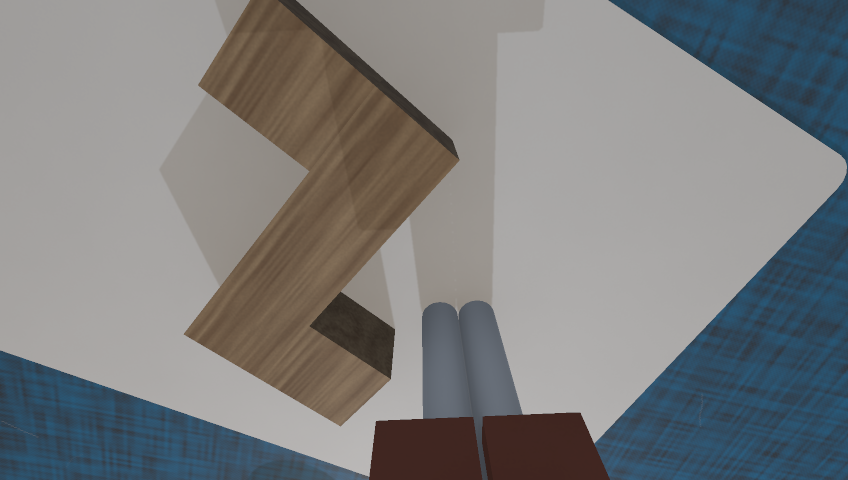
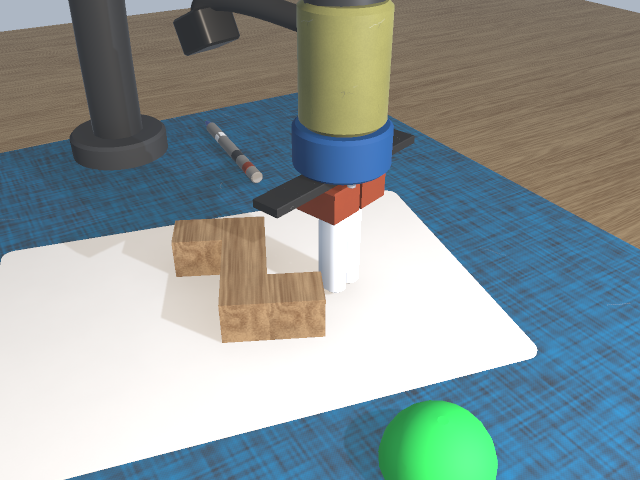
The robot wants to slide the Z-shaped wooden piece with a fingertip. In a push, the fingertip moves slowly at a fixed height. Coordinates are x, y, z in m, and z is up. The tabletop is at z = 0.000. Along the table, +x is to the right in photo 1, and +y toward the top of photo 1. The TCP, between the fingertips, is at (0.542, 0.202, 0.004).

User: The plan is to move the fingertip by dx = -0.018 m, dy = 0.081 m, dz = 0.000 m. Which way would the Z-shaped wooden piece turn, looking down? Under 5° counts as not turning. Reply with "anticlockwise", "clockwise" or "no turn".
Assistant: anticlockwise

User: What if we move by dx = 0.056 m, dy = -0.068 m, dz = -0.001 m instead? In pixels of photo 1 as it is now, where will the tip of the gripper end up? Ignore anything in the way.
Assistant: (575, 443)

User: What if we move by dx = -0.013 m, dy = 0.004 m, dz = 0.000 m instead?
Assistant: (425, 313)

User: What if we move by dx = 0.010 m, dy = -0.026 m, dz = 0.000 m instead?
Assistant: (480, 373)

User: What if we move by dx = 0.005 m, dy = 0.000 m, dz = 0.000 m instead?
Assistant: (469, 321)
